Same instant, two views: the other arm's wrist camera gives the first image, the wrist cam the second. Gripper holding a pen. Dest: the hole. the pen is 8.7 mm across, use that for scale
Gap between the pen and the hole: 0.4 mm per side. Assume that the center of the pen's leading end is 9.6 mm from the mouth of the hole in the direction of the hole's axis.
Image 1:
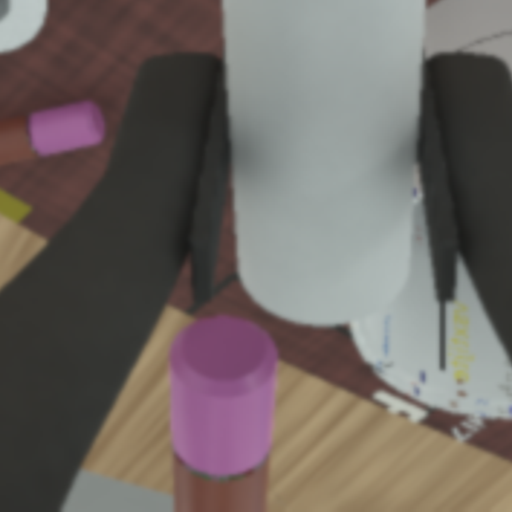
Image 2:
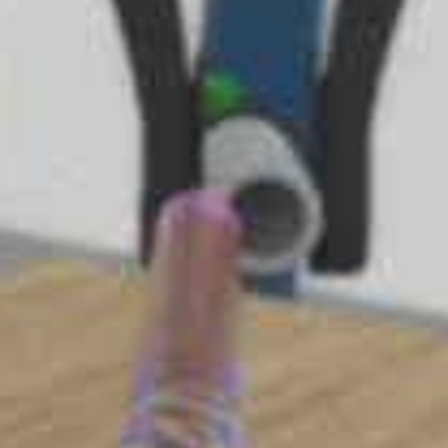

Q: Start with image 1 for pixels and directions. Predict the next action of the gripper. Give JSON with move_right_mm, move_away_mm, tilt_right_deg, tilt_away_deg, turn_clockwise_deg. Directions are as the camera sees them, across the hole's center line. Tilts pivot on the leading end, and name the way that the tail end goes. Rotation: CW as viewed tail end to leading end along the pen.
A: {"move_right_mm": 8.0, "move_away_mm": 0.3, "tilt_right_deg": 4, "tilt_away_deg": 0, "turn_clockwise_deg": 0}
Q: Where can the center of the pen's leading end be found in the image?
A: (223, 348)
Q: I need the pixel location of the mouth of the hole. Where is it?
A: (323, 264)
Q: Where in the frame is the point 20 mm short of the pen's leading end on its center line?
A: (221, 477)
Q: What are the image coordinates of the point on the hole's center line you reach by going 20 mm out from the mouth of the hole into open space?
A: (323, 413)
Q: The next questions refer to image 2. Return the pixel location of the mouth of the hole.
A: (265, 219)
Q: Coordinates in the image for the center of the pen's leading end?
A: (199, 228)
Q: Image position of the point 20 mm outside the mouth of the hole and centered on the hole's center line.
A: (281, 258)
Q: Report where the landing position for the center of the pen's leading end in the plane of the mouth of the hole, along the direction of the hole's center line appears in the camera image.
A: (194, 210)
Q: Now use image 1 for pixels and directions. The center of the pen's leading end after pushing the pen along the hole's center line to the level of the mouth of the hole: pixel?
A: (217, 271)
